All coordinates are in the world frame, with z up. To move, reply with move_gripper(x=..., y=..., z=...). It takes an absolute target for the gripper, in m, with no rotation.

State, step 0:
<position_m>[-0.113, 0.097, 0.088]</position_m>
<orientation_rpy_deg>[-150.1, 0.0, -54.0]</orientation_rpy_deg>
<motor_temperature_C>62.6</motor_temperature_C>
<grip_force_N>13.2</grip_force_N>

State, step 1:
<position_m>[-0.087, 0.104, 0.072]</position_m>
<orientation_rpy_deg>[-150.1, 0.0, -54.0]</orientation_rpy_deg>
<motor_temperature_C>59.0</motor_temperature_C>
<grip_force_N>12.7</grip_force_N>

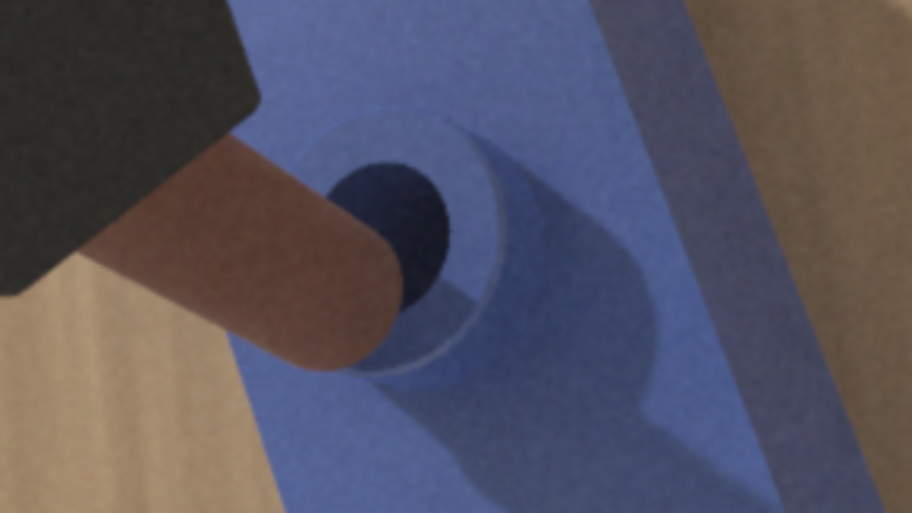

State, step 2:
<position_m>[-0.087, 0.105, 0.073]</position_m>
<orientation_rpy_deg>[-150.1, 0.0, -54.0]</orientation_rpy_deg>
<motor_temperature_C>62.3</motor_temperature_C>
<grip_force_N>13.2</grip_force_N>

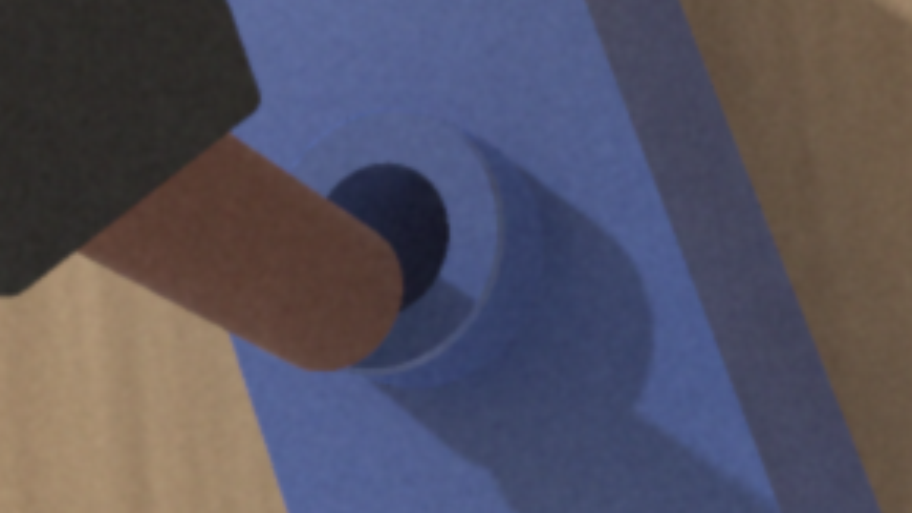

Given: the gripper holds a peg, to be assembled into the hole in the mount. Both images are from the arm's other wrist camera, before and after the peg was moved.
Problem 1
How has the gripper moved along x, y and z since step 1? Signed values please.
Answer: [0.000, 0.001, 0.001]

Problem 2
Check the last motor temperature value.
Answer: 62.3 C
